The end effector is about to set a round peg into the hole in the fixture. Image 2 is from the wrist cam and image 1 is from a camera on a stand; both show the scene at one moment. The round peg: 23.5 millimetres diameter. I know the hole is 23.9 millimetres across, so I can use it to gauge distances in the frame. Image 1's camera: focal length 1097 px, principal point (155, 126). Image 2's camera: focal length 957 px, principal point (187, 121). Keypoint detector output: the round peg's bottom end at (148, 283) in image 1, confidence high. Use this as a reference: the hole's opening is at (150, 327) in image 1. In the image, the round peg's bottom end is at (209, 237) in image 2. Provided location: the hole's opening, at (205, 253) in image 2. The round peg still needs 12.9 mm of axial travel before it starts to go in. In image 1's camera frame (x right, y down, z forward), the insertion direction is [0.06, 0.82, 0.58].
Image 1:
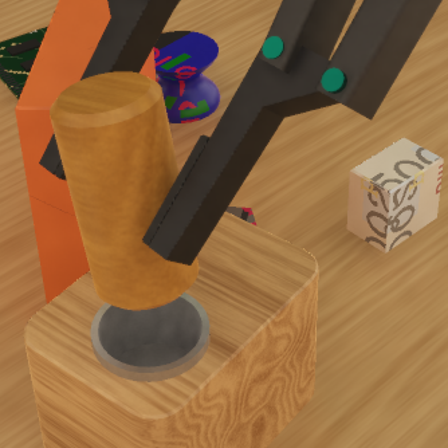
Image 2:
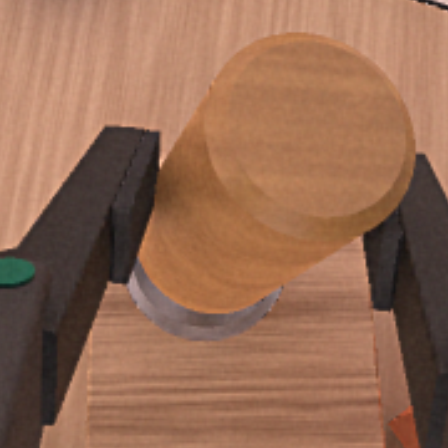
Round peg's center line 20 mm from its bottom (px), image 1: (130, 207)
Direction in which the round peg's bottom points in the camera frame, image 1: [0.19, 0.88, 0.43]
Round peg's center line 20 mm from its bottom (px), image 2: (246, 199)
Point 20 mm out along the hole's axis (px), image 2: (209, 216)
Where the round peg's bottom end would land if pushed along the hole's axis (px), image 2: (206, 259)
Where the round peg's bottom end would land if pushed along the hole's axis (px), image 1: (152, 324)

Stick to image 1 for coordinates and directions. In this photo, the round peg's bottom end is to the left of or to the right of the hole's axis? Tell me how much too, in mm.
0.6 mm right

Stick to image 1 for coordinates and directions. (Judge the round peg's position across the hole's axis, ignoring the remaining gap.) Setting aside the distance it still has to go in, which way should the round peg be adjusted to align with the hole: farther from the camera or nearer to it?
Nearer

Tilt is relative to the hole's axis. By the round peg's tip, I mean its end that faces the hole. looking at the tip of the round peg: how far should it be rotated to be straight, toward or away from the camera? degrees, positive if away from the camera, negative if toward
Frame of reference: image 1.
+10°

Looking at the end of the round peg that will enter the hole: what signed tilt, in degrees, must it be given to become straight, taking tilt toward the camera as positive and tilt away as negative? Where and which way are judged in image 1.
-10°

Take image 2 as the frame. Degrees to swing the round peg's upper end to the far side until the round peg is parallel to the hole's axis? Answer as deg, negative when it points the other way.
0
